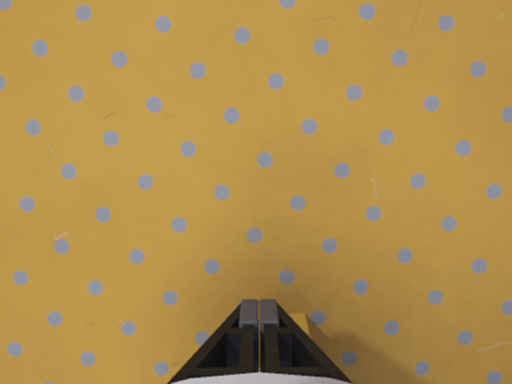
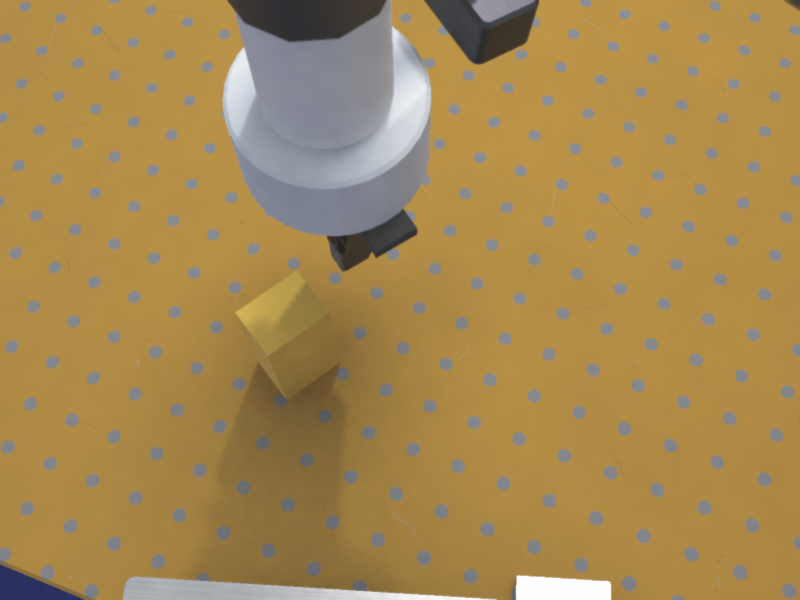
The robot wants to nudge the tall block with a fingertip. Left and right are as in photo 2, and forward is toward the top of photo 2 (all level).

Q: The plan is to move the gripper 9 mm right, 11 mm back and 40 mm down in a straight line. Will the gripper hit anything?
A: No.
